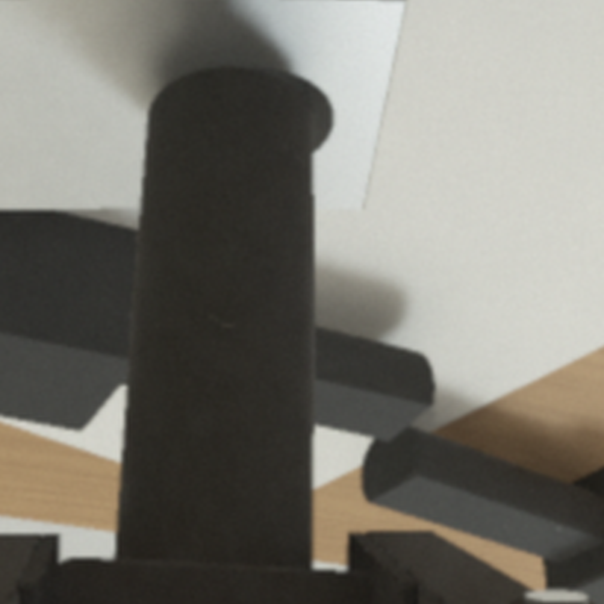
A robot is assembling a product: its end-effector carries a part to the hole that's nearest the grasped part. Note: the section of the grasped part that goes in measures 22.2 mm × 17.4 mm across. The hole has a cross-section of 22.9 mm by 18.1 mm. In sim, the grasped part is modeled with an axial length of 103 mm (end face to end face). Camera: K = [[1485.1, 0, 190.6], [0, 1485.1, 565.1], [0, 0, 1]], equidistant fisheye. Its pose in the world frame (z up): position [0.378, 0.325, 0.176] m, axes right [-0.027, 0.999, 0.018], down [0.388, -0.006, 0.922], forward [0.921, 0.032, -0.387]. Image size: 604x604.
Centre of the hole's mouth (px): (251, 122)
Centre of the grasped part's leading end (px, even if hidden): (230, 119)
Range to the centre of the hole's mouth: 20.6 cm
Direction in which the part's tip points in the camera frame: [0.04, -0.91, 0.41]
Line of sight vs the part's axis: 49°
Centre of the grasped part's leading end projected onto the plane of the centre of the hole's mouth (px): (229, 101)
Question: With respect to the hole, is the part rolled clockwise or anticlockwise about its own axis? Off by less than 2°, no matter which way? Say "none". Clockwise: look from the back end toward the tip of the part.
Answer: none
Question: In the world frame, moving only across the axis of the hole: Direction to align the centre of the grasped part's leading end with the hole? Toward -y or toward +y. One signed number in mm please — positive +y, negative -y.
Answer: 3
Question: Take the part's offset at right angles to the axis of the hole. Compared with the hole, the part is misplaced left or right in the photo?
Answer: Left
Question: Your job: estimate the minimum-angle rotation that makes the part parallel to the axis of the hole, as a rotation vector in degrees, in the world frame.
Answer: [-4, 1, 0]
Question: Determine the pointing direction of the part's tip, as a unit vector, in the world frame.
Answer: [0.02, 0.06, -1.00]
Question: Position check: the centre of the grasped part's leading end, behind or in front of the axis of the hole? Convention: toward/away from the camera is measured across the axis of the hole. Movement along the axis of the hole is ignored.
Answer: In front
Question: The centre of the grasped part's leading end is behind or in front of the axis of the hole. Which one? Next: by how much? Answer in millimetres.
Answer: 5 mm in front
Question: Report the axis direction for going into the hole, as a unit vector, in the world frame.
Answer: [0.00, 0.00, -1.00]
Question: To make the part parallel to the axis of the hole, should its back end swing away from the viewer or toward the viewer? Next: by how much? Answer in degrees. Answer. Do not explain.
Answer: 2° away
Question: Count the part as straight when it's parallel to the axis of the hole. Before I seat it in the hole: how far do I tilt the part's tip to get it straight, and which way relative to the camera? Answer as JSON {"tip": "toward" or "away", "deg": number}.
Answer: {"tip": "toward", "deg": 2}
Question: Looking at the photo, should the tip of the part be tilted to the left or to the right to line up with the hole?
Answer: To the left.
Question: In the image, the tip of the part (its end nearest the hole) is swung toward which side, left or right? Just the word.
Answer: right
